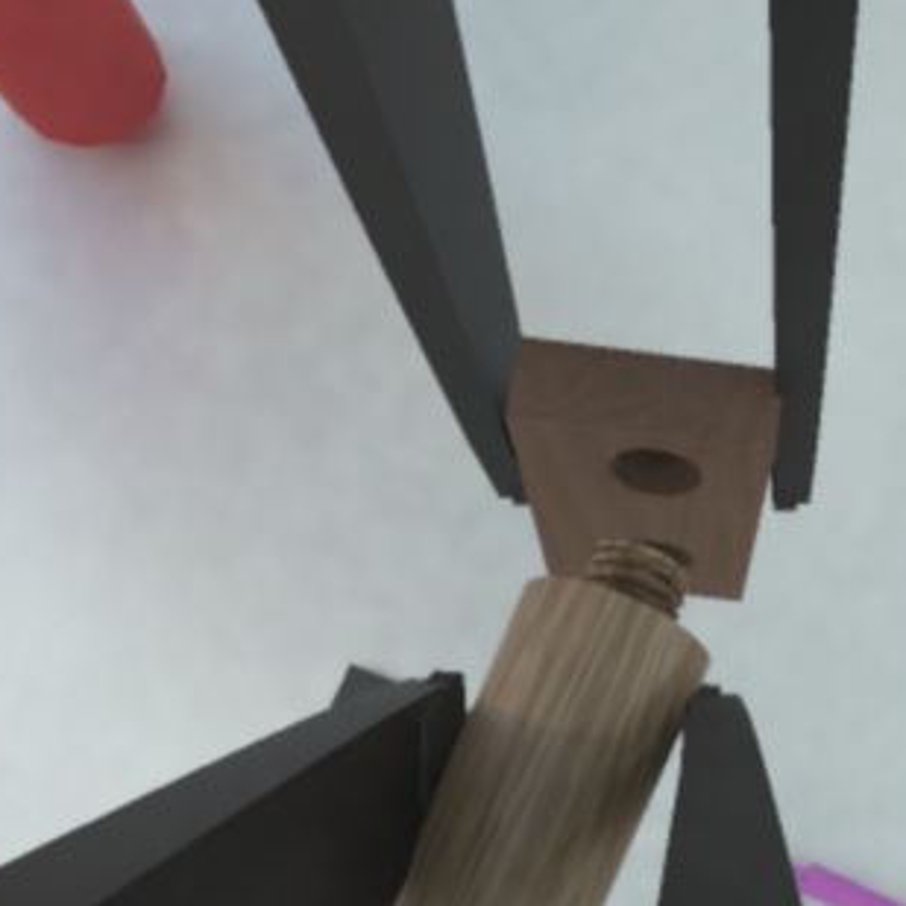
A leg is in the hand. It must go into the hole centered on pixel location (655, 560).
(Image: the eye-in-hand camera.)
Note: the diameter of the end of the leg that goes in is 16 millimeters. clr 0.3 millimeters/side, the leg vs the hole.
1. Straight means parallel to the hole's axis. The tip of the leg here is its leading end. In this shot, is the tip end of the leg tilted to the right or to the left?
It's tilted to the right.
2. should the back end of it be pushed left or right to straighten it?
right
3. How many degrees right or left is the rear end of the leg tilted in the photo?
14° left.
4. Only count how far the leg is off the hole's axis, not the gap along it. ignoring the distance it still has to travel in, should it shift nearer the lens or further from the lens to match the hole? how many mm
further from the lens, 54.2 mm
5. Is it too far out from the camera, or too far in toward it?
Too far in toward the camera, 54.2 mm.
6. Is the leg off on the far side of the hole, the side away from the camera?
No
